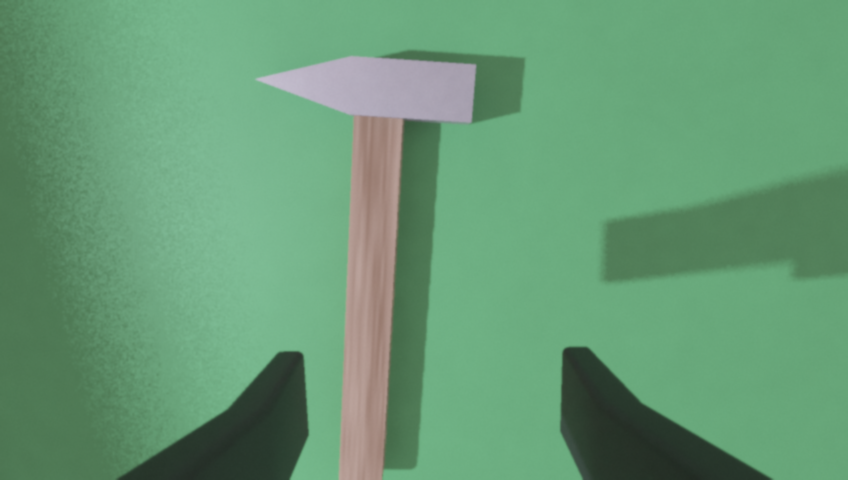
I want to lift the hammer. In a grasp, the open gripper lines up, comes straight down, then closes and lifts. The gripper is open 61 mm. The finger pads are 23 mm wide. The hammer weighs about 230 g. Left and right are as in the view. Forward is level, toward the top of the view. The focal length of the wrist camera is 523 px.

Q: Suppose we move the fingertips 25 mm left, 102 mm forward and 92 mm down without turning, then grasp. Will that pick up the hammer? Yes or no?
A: No
